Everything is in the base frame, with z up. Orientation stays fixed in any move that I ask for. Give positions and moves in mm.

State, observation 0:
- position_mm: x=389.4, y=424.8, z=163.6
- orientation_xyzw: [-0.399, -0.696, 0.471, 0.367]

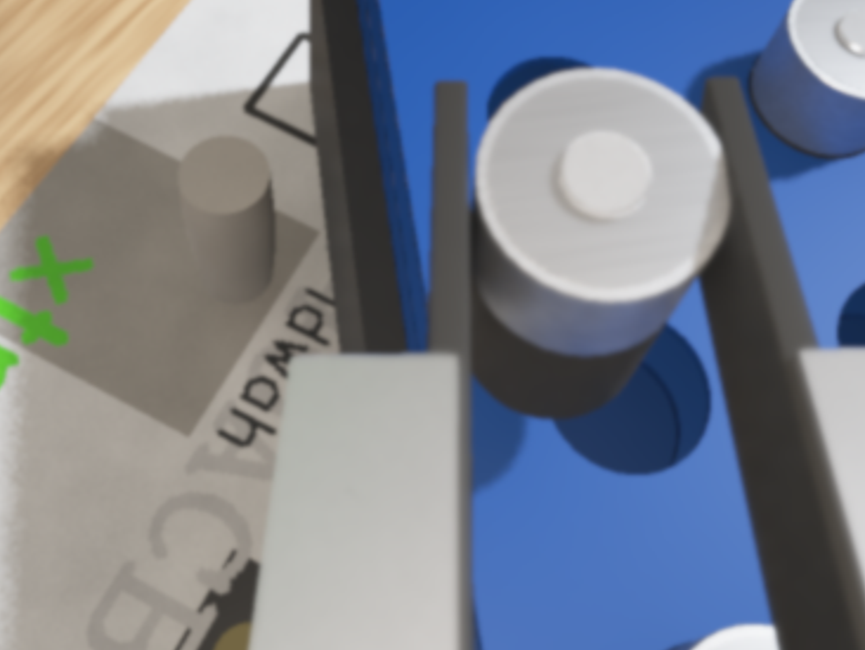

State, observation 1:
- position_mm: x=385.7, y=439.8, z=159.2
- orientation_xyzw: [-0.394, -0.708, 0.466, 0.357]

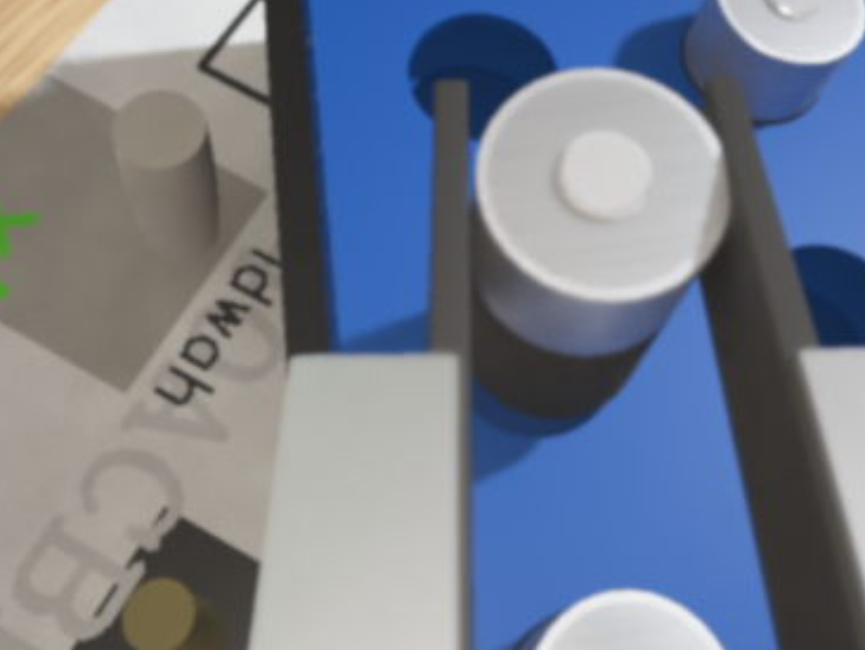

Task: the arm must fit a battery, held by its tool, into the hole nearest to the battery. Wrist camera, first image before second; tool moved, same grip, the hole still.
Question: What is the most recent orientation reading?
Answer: [-0.394, -0.708, 0.466, 0.357]
